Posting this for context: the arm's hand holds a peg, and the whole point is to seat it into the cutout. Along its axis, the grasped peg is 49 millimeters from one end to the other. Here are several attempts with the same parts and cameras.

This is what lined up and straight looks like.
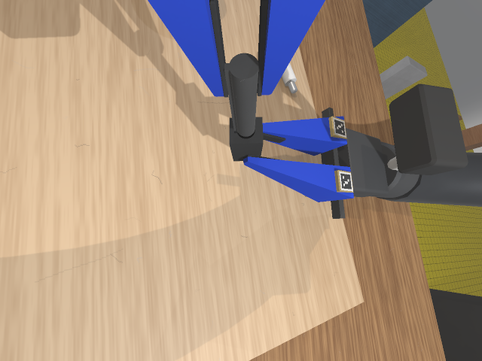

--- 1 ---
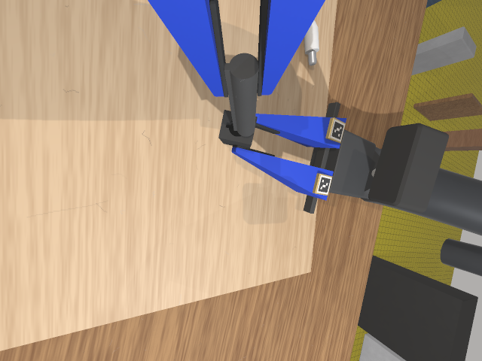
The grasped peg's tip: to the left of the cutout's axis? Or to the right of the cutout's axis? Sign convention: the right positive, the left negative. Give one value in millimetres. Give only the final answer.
4.7
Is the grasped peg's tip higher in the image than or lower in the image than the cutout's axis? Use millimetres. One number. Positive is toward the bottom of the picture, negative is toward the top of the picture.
0.8
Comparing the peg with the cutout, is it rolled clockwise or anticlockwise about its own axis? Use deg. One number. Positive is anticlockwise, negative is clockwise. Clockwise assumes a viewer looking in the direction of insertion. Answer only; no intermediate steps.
13
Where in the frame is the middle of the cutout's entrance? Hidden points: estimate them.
(237, 127)
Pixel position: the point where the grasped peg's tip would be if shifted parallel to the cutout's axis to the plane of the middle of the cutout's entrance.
(245, 128)

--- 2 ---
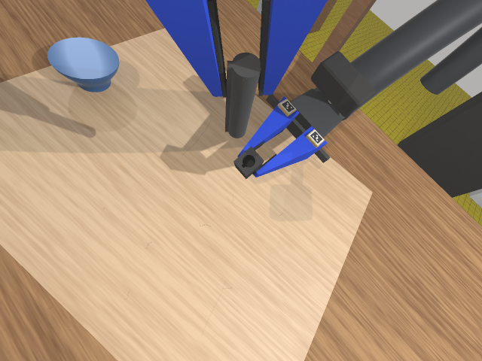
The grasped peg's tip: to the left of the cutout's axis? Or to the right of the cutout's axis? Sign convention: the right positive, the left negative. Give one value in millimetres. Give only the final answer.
-7.8
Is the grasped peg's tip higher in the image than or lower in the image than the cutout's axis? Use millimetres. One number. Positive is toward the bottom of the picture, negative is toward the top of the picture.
-9.2
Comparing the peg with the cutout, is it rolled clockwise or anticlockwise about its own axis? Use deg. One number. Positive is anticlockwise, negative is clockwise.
-40
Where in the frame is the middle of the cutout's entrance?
(248, 161)
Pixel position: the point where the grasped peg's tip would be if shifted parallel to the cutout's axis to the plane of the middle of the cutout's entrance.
(239, 150)

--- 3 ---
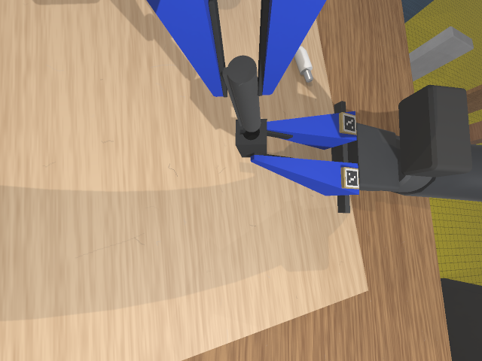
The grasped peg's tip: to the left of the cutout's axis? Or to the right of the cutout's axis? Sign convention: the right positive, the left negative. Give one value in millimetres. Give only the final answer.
1.4
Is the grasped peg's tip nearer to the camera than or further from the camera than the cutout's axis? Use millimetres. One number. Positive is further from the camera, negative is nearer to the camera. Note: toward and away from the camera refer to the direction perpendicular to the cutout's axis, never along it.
1.0
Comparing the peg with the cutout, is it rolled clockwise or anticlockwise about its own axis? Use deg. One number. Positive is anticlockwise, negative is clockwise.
2
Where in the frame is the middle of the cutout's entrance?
(251, 131)
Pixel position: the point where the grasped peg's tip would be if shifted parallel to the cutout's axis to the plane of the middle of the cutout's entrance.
(253, 129)
